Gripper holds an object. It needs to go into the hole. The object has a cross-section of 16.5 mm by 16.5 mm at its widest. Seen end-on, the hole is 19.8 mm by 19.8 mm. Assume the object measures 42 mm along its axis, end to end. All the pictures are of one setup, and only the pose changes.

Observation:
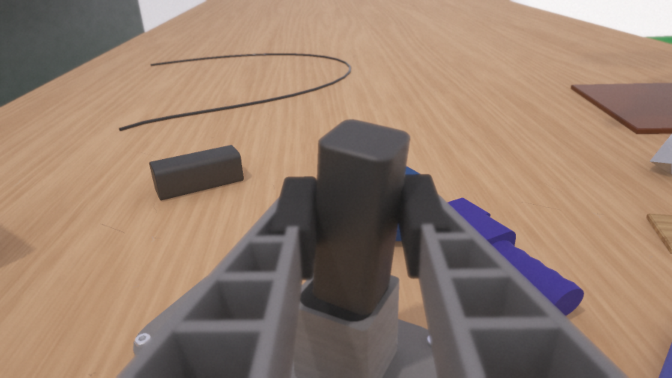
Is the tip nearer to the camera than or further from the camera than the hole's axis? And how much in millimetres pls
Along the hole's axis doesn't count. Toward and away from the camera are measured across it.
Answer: nearer, 0.9 mm
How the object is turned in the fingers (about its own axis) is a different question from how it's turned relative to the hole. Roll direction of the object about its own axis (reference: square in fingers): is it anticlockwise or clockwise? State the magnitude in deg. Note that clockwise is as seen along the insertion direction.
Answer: clockwise, 25°
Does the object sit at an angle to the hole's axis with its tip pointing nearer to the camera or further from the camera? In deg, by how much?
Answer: further, 4°
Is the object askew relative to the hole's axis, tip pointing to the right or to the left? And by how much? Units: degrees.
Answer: left, 5°
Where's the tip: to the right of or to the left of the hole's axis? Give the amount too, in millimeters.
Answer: right, 1.8 mm

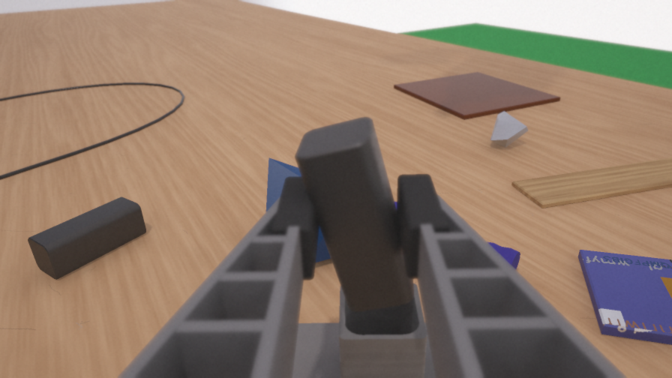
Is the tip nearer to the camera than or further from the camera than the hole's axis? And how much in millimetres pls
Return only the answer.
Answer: nearer, 5.7 mm
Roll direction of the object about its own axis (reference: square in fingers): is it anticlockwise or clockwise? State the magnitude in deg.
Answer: clockwise, 4°
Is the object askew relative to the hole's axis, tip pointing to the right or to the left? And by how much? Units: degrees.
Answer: right, 14°
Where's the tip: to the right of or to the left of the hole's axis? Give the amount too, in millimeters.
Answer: right, 0.1 mm
